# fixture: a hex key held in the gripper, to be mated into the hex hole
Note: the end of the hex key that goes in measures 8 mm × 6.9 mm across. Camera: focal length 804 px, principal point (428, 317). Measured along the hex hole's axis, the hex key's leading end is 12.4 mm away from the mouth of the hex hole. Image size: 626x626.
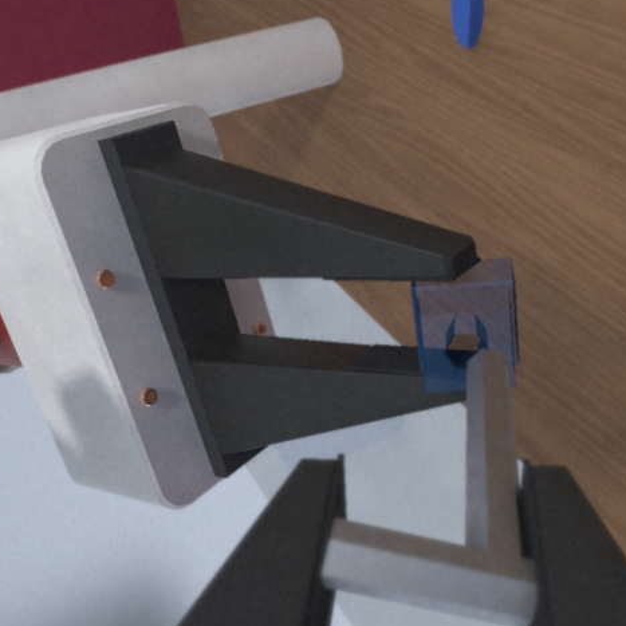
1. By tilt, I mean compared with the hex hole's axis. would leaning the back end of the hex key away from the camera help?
yes
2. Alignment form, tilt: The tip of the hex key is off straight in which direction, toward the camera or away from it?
The tip is off straight by 2.2° away from the camera.
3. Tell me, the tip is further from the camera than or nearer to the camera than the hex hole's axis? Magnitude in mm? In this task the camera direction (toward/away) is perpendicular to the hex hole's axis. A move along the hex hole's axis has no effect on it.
nearer, 3.4 mm
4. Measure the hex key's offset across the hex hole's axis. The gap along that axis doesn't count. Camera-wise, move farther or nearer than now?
Farther
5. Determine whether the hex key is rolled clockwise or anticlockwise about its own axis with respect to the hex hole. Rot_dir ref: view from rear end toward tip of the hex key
clockwise
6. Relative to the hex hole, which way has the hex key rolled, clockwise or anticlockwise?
clockwise
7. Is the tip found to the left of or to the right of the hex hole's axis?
right
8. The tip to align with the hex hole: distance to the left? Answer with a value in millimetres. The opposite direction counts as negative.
3.9
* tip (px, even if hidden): (487, 366)
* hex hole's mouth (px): (466, 352)
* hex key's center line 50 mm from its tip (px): (495, 541)
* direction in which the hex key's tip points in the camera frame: [0.05, -0.39, 0.92]
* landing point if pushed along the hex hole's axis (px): (485, 336)
